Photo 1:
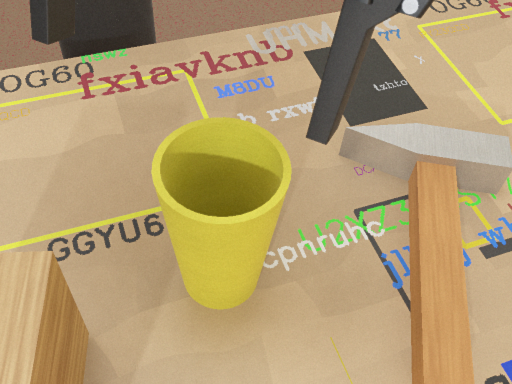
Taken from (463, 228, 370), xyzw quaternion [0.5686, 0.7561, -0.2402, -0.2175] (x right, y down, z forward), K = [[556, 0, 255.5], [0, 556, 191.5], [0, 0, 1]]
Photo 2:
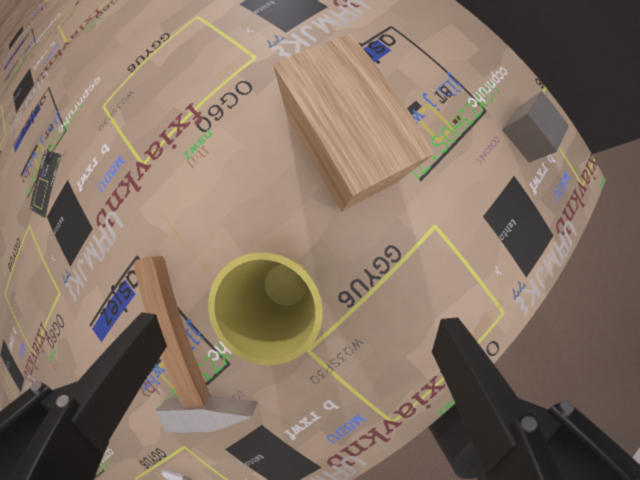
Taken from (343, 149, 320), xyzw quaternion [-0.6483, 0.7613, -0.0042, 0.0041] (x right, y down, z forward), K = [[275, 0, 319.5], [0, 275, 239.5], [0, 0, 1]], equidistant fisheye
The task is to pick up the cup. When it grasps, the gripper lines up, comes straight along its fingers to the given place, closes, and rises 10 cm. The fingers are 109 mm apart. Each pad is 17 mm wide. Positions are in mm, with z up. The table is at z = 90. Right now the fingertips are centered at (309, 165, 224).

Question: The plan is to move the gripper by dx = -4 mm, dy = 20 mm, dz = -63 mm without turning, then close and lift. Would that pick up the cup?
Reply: Yes
